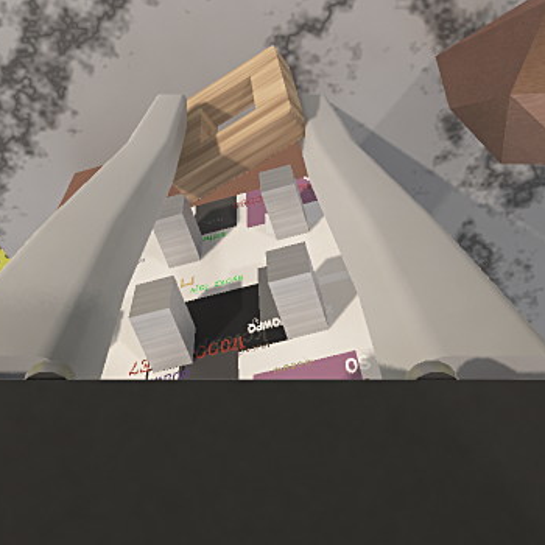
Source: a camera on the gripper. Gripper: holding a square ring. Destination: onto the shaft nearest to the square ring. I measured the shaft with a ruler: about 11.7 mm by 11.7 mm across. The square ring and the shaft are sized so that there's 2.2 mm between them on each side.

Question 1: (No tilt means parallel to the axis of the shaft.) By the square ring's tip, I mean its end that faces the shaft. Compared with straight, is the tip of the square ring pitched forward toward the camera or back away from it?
The tip is pitched back away from the camera.
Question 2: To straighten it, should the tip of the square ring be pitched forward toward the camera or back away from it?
The tip should be pitched forward toward the camera.
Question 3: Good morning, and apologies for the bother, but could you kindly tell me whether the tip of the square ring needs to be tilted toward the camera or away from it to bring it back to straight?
Toward
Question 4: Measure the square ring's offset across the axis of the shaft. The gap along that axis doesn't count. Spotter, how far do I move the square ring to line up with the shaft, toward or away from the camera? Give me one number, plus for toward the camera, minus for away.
+1.7 mm
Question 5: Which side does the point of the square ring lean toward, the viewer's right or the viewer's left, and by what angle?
The viewer's right, 19°
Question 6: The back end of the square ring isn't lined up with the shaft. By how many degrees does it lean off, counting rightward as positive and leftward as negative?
-19°
